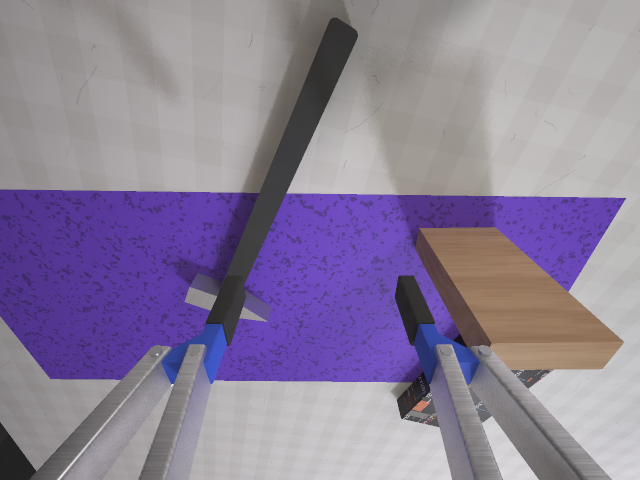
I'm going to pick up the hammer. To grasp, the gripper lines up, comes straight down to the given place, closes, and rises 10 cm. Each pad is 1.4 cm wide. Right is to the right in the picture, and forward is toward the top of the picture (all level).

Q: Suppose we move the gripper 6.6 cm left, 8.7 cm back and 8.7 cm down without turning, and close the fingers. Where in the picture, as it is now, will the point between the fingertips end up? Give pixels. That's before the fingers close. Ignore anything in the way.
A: [252, 296]

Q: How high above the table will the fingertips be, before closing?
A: 0.5 cm

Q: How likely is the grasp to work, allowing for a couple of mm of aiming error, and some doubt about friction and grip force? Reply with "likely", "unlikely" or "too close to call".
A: unlikely

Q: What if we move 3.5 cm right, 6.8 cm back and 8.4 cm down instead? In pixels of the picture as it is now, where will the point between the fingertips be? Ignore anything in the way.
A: [357, 284]

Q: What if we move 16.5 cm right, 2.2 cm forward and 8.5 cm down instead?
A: [534, 192]

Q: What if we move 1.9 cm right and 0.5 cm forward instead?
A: [355, 280]

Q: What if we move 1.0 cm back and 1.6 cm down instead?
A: [320, 281]

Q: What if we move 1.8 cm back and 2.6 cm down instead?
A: [320, 281]

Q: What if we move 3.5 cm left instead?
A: [257, 286]

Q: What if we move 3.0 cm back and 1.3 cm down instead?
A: [320, 309]

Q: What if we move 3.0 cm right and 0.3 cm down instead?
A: [374, 282]
